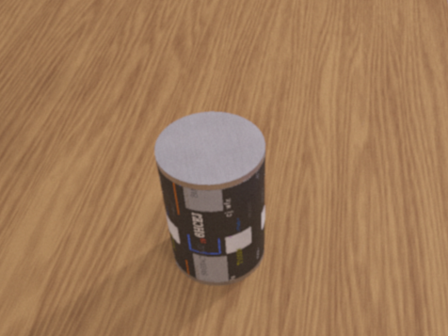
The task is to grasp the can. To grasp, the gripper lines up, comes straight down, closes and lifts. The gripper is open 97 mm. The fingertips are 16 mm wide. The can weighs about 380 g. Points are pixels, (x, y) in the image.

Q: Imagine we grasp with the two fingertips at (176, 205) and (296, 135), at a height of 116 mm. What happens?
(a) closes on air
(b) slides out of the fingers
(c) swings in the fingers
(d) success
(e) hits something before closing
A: a
